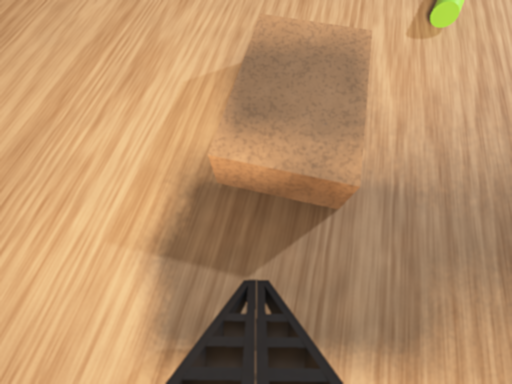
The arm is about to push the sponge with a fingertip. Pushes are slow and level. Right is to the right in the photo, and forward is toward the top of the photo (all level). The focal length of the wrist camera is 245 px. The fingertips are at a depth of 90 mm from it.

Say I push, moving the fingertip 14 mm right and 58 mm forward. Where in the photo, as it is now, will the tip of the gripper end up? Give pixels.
[286, 152]

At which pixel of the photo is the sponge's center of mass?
[296, 104]

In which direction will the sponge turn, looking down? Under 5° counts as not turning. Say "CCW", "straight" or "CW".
straight
